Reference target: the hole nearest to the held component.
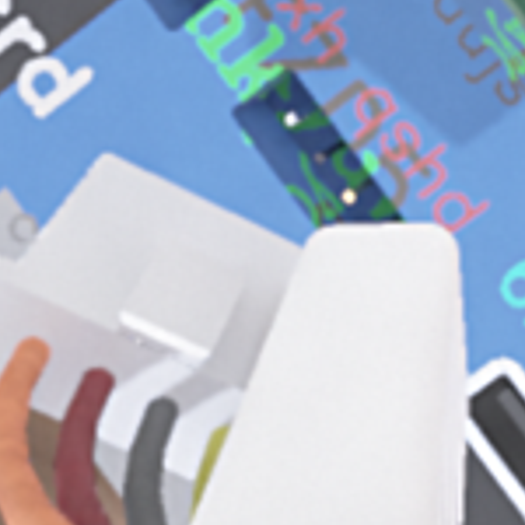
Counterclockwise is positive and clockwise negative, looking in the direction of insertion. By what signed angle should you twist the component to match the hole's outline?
-21.7°
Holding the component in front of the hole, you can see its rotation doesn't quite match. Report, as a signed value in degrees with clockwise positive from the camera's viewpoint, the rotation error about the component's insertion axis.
-21.7 degrees
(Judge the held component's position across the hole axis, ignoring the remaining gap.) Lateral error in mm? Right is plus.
-2 mm
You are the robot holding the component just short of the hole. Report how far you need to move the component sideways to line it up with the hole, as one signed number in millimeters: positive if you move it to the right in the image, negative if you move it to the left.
+2 mm
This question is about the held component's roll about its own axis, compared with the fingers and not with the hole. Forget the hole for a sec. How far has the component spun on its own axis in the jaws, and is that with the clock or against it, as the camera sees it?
31.8 degrees with the clock
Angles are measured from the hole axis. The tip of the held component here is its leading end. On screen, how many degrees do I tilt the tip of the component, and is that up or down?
12.9°, down
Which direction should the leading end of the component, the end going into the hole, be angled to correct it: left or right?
right
